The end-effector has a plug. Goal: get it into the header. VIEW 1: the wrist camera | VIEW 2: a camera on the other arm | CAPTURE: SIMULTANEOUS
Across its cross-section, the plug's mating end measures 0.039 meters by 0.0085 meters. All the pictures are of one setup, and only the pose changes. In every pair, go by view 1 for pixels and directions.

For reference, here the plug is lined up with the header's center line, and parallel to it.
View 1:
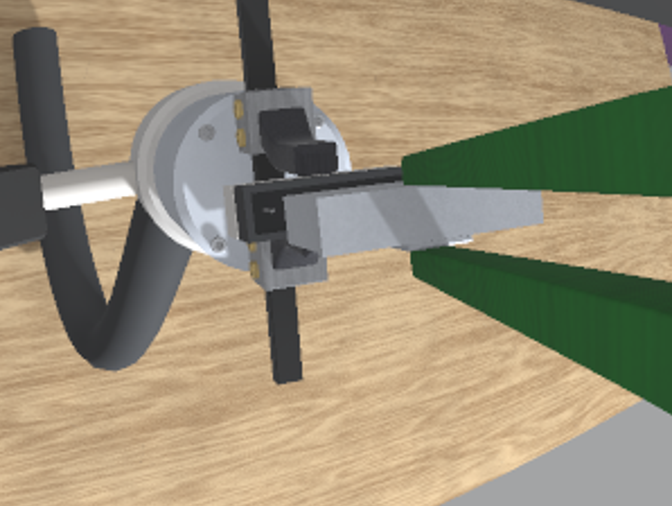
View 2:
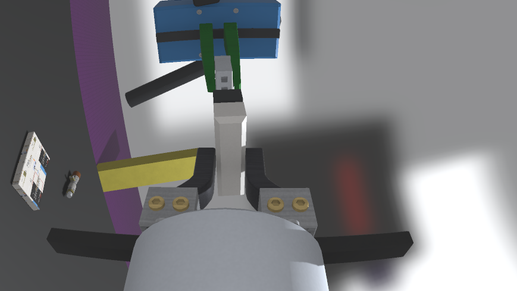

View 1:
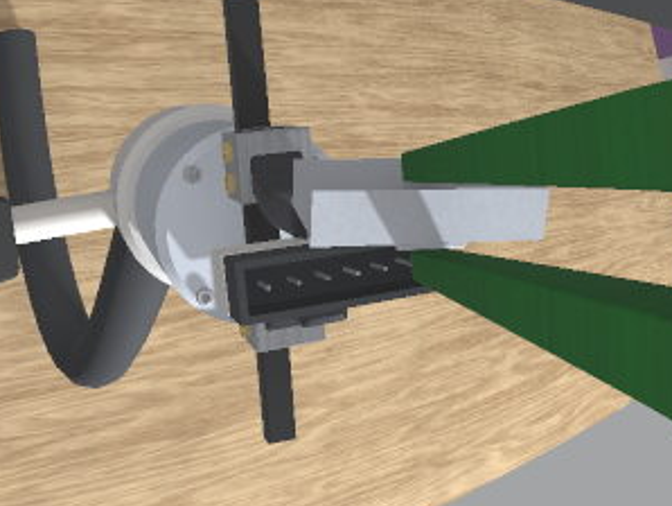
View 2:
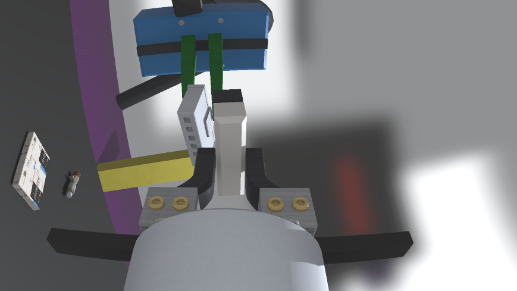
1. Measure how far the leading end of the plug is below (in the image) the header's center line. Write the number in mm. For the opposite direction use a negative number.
-19.5

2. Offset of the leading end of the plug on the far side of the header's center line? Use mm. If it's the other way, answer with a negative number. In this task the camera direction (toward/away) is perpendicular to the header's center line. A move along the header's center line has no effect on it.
4.2
